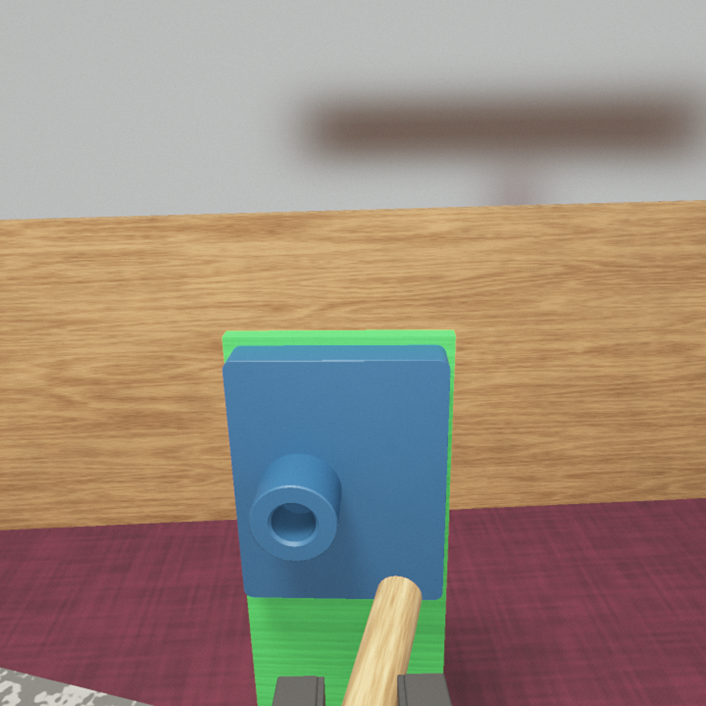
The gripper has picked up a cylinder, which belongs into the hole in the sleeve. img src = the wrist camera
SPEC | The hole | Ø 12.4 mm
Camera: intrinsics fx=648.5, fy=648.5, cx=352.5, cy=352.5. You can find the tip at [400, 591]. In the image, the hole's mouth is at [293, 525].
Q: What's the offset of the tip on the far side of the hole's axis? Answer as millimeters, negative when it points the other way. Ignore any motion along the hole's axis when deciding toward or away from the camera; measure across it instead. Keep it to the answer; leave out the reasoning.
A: 9.6
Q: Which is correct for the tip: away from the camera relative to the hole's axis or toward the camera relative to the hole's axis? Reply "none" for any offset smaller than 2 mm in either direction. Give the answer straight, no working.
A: away
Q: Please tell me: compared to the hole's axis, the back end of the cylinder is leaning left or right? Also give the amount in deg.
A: 11° left
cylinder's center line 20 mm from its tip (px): [385, 649]
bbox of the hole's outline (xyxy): [270, 505, 315, 543]
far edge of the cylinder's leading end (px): [398, 605]
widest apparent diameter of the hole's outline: 45 px
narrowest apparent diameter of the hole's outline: 38 px
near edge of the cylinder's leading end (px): [402, 577]
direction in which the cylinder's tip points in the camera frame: [0.24, -0.34, 0.91]
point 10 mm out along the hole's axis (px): [287, 548]
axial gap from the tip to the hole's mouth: 11.0 mm
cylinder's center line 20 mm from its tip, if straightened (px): [402, 651]
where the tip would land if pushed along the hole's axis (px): [399, 563]
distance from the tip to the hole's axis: 31.4 mm
